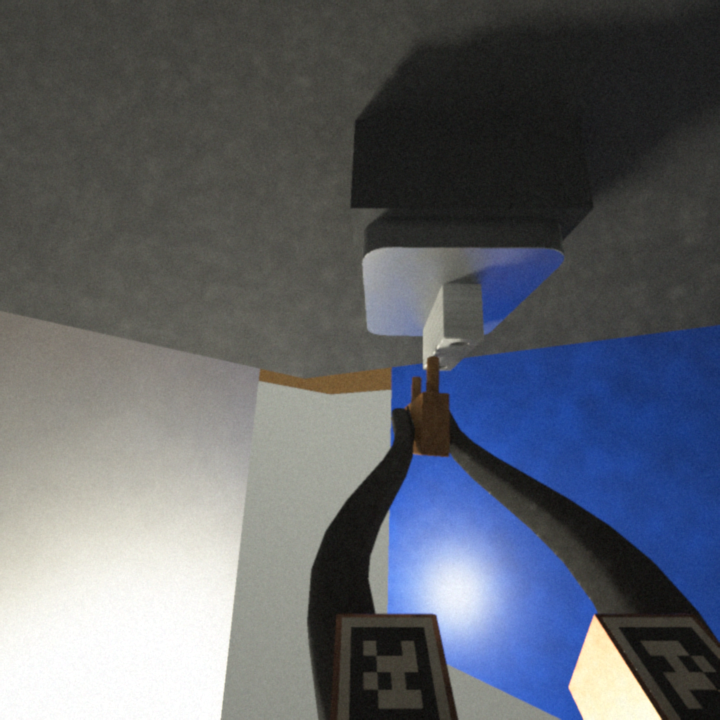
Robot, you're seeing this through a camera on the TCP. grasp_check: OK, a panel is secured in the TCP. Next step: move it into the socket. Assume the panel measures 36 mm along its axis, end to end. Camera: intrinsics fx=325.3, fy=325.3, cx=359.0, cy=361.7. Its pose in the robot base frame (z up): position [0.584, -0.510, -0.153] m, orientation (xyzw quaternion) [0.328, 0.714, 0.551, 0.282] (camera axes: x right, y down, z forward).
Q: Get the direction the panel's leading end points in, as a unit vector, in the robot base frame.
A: [-0.01, 0.04, -1.00]
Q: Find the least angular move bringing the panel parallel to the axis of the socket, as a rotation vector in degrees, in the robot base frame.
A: [-2, -1, 0]
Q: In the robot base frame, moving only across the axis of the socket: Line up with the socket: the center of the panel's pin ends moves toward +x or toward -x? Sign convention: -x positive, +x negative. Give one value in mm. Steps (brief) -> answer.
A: Move to the right ≈ 10.1 mm, along [-0.79, 0.62, 0.00]
Move further from the camera ≈ -8.3 mm, along [0.62, 0.79, 0.00]
x: 10.1 × -0.79 + -8.3 × 0.62 = -13.1 mm
Answer: 13.1
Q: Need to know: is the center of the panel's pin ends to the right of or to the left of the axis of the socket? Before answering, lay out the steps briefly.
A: Leading end at (424, 368), socket at (448, 357)
Gap along the axis ≈ 2.6 mm
Pushed straight in, it lands at (424, 362)
Its miss has a component of 24.3 px to the left
Scale that way ≈ 2.41 px/mm
Offset = 24.3 / 2.41 = 10.1 mm
Answer: left
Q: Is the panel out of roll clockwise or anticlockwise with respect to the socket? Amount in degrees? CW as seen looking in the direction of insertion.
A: clockwise, 3 deg
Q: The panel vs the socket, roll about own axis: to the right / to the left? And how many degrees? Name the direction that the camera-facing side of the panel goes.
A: right, 3 deg
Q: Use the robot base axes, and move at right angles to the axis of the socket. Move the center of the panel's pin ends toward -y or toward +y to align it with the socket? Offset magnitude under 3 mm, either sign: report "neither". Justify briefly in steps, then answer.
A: Move to the right ≈ 10.1 mm, along [-0.79, 0.62, 0.00]
Move further from the camera ≈ -8.3 mm, along [0.62, 0.79, 0.00]
y: 10.1 × 0.62 + -8.3 × 0.79 = -0.3 mm
Answer: neither
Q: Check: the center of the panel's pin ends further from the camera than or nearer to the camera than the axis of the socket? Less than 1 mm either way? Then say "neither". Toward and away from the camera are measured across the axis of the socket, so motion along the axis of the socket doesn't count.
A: further
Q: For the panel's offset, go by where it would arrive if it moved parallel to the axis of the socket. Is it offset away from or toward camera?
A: Away
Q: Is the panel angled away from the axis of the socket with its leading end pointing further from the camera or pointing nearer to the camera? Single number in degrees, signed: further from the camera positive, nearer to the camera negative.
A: 1
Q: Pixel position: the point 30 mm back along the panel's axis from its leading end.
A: (422, 438)
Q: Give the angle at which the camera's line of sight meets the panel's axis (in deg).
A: 76 deg
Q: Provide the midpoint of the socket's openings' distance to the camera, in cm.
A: 13.8 cm
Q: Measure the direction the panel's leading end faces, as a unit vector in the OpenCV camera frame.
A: [0.07, -0.97, 0.25]
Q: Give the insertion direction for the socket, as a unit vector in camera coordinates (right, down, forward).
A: [0.04, -0.97, 0.23]
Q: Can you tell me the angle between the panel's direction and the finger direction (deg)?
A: 56 deg
